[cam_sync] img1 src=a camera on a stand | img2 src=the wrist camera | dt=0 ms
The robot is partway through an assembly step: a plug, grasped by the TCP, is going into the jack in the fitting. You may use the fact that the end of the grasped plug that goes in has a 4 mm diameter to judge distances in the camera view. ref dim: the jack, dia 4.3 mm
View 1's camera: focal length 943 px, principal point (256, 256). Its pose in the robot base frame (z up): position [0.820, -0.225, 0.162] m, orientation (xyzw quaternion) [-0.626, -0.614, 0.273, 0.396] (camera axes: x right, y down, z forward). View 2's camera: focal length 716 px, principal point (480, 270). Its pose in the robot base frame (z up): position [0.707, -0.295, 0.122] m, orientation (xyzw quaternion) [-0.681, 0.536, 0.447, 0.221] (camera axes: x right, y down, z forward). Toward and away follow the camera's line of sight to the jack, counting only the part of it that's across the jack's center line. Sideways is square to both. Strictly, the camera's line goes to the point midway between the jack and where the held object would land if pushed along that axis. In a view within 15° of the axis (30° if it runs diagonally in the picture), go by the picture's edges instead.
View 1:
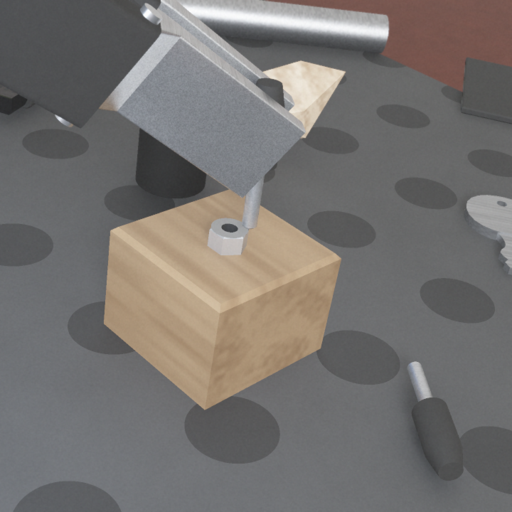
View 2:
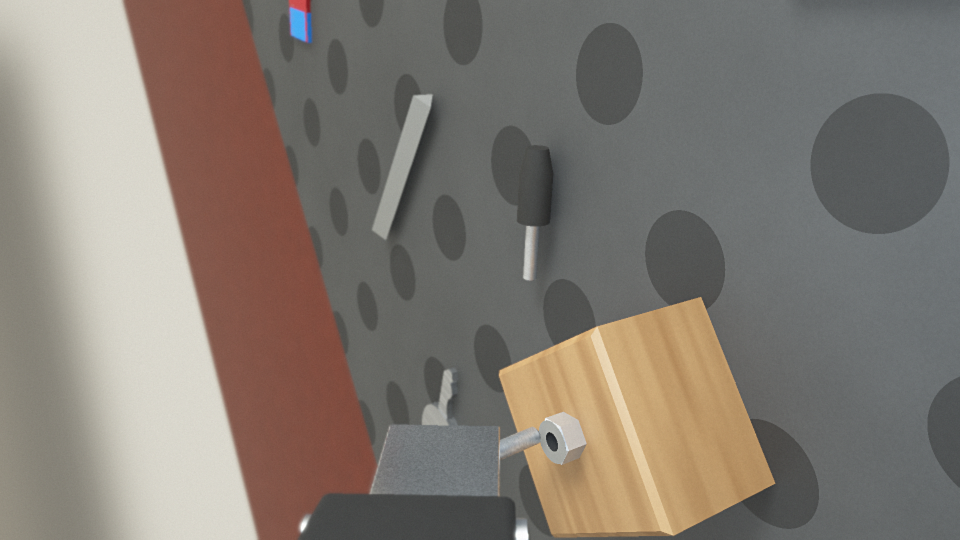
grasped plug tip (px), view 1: (249, 226)
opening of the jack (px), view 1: (229, 228)
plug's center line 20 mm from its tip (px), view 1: (259, 155)
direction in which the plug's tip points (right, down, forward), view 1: [-0.13, 0.86, 0.49]
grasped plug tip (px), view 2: (537, 434)
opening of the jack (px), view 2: (552, 441)
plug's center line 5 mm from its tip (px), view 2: (518, 442)
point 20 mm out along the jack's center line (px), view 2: (473, 471)
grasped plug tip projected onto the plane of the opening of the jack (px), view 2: (537, 434)
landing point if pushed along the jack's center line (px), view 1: (248, 227)

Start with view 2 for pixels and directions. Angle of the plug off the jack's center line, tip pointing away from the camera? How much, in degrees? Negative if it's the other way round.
-1.8

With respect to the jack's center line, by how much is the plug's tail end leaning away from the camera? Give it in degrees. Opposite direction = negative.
1.8

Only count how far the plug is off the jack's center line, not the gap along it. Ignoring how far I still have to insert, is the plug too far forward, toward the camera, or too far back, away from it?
It's too far back.

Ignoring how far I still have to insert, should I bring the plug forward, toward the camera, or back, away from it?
I should bring it forward.

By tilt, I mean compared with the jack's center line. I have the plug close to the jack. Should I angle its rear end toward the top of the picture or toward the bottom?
Top

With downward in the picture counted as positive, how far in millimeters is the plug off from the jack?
-2.6 mm
